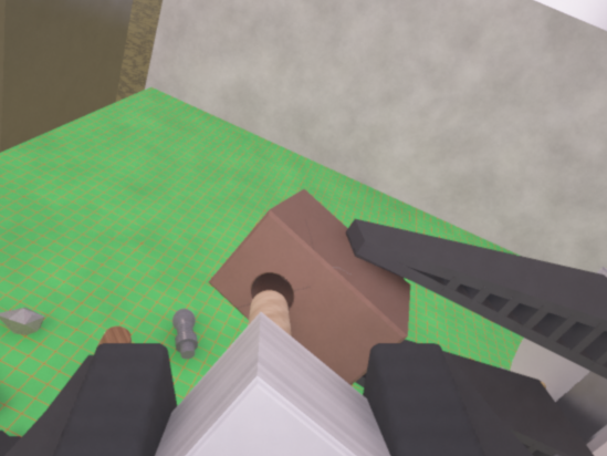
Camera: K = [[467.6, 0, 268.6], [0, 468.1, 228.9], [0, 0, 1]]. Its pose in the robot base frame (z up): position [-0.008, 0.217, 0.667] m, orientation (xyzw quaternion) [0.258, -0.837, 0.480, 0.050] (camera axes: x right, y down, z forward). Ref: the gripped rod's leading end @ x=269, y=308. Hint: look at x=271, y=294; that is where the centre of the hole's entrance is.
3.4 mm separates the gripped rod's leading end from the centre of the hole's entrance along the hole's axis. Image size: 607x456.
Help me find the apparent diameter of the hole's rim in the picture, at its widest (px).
45 px
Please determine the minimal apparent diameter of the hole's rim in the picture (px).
40 px
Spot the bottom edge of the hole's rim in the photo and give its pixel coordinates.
x=271, y=315
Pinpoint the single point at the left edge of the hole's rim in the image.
x=250, y=292
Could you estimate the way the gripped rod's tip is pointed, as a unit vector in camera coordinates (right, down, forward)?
[0.00, -0.14, 0.99]
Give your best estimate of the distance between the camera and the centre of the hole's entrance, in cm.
9.5 cm
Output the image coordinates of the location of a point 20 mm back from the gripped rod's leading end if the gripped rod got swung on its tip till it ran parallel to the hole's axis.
x=230, y=357
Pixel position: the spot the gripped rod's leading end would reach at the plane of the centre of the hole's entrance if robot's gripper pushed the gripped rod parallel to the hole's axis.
x=274, y=302
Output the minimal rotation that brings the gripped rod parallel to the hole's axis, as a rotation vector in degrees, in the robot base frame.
[-12, 3, -13]
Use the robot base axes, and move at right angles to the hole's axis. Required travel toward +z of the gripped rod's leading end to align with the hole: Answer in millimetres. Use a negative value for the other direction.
1.2
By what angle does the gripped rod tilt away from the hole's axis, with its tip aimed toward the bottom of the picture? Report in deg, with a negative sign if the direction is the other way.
5.3
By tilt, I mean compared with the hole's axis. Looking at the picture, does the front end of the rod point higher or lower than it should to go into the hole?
lower
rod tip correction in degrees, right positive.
17.3
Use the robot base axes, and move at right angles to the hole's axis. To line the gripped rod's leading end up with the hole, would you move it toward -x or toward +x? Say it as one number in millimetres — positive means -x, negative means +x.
-1.2
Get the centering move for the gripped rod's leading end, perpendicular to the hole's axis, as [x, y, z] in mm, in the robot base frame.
[1.2, -0.3, 1.2]
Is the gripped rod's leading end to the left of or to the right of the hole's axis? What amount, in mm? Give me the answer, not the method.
Right, 0.5 mm
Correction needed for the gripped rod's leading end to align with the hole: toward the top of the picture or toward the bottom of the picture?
Up
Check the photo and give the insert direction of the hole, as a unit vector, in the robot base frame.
[0.00, -0.97, -0.23]
